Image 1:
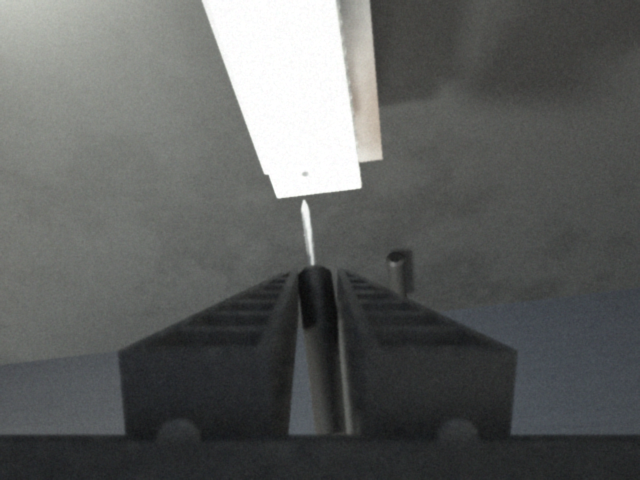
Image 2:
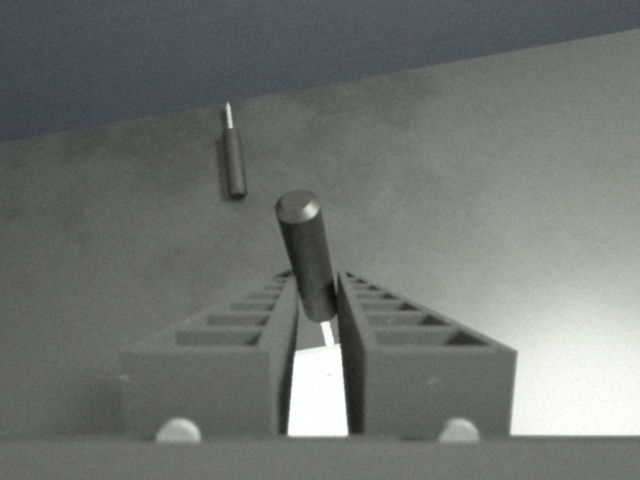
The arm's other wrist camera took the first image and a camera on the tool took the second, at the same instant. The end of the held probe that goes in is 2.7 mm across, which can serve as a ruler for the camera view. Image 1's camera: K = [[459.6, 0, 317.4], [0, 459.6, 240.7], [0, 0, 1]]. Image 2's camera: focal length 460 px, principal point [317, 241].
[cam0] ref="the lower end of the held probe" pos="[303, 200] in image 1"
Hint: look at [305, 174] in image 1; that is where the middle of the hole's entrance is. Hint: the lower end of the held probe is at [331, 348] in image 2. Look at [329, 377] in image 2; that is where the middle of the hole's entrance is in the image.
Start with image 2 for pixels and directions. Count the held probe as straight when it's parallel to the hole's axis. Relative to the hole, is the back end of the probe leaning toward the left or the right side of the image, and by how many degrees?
Toward the left side, 8.3 degrees
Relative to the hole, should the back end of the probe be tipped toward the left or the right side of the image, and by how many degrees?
Toward the right side, 8.3 degrees
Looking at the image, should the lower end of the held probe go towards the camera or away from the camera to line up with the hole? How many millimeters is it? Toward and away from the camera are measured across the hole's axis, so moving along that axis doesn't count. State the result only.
10 mm towards
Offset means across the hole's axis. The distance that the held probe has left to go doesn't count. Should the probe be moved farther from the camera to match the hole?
No
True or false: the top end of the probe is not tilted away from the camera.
False
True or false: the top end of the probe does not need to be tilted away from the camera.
True
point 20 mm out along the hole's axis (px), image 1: [304, 219]
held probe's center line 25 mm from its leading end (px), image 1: [312, 263]
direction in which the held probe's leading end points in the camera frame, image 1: [-0.13, -0.87, 0.47]
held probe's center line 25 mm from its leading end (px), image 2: [322, 314]
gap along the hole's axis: 2 mm
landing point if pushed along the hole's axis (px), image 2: [330, 350]
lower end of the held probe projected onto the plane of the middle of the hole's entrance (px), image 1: [303, 195]
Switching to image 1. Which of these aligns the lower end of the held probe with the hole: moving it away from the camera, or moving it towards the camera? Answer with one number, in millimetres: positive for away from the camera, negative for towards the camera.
-10
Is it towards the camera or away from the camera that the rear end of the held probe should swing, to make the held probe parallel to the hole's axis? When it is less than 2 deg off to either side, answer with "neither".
towards
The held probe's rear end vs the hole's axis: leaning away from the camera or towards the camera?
away
